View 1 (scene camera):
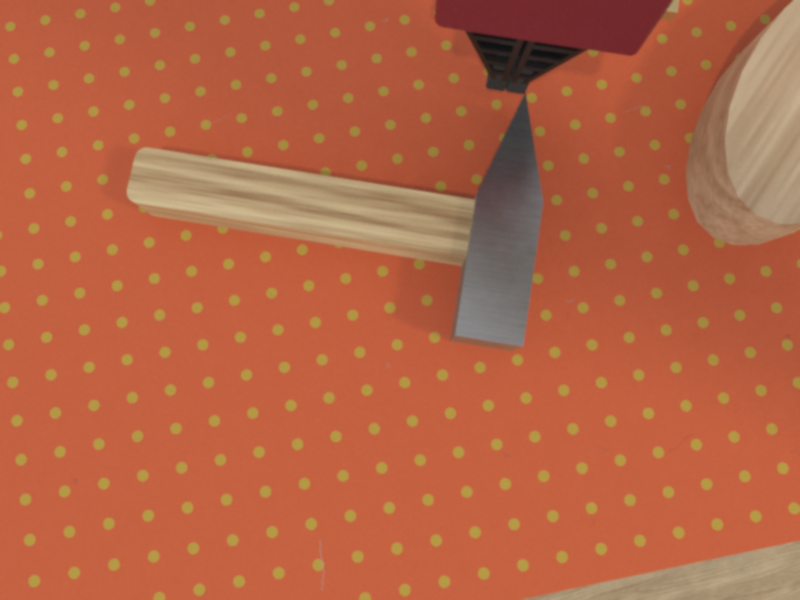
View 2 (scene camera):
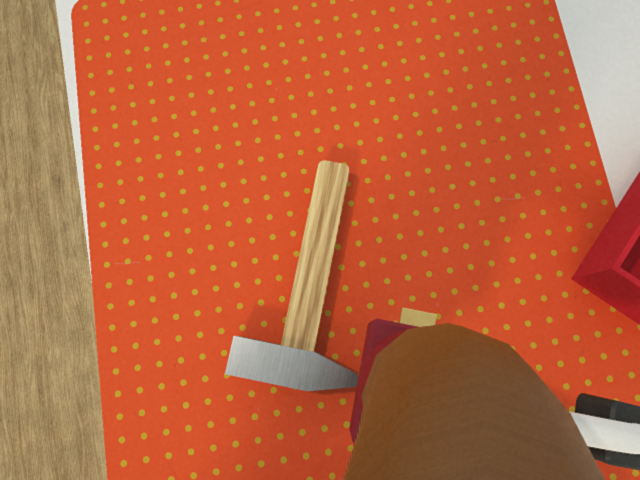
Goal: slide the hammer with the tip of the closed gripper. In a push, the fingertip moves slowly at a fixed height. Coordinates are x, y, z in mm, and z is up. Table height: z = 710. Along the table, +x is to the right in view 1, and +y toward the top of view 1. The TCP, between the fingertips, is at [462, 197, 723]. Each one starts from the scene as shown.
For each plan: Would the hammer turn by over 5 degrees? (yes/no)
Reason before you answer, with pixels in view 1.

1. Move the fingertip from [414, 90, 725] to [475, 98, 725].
Center of mass: [482, 242]
Path: [399, 312] to [543, 295]
Looking along the push, its line passes 26 mm right of the center of mass.
Pushing on the right turns it counterclockwise.
Answer: yes

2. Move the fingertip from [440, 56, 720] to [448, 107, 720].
Center of mass: [482, 242]
Path: [461, 393] to [478, 276]
Looking along the push, its line passes 1 mm right of the center of mass.
That leaves almost no lever to turn it.
Answer: no

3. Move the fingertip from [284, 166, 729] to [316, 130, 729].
Center of mass: [482, 242]
Path: [104, 140] to [172, 218]
Looking along the push, its line passes 94 mm right of the center of mass.
Pushing on the right turns it counterclockwise.
Answer: yes
